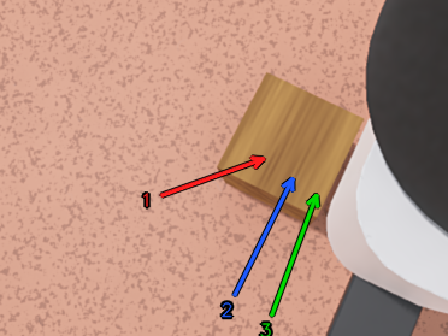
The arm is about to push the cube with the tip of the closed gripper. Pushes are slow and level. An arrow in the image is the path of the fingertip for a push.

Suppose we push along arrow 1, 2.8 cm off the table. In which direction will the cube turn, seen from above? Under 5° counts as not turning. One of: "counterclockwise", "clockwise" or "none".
none
